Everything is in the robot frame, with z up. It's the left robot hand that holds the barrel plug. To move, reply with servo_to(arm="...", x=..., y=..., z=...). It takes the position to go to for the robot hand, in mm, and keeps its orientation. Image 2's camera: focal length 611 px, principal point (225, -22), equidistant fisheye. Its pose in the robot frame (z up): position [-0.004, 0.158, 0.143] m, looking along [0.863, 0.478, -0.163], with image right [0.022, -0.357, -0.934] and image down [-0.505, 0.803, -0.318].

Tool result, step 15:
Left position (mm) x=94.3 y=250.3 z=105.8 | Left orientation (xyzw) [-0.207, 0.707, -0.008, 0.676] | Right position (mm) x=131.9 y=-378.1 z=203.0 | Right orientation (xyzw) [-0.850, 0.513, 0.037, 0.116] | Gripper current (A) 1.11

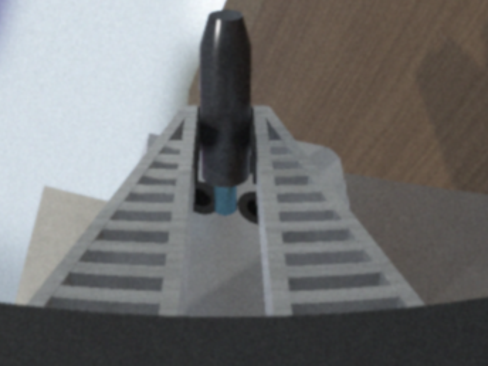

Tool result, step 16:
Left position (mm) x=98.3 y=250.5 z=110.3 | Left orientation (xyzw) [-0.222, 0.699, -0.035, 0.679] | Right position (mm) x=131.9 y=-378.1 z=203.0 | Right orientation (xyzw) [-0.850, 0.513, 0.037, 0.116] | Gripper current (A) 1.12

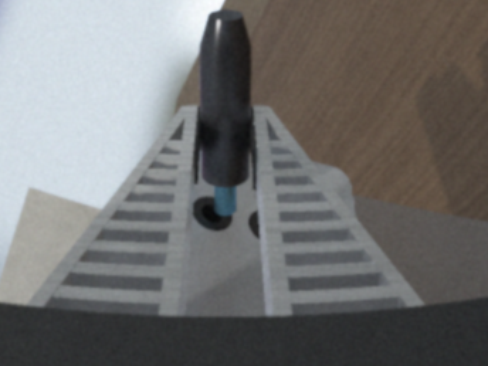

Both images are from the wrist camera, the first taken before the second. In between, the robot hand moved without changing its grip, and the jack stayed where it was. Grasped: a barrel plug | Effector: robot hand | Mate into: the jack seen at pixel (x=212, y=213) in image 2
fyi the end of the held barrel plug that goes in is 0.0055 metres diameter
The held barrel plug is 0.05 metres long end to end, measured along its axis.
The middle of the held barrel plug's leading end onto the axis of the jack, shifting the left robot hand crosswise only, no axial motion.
servo_to(arm="left", x=99.0, y=250.5, z=112.7)
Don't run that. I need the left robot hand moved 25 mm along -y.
servo_to(arm="left", x=98.3, y=225.5, z=110.3)
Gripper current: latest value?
1.12 A
